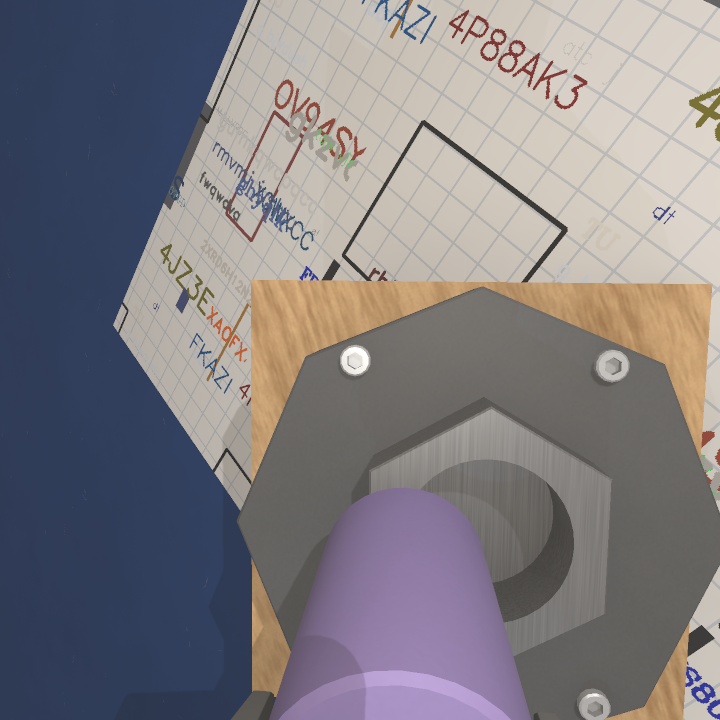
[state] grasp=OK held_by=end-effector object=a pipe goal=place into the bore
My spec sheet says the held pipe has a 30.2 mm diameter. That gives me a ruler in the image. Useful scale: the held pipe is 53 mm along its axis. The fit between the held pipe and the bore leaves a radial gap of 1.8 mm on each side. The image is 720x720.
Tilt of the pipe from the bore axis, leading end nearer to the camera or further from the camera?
nearer
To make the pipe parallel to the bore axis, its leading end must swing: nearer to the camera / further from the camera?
further
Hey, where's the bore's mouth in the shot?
[486, 542]
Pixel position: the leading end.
[403, 565]
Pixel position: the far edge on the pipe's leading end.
[414, 639]
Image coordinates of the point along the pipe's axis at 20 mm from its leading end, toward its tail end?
[402, 625]
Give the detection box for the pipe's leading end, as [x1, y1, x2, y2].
[324, 488, 484, 640]
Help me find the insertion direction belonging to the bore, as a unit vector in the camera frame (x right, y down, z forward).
[0.09, -0.09, 0.99]
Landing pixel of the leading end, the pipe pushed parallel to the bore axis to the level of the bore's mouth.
[404, 547]
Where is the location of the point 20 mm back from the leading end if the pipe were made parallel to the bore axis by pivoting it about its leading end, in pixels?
[401, 621]
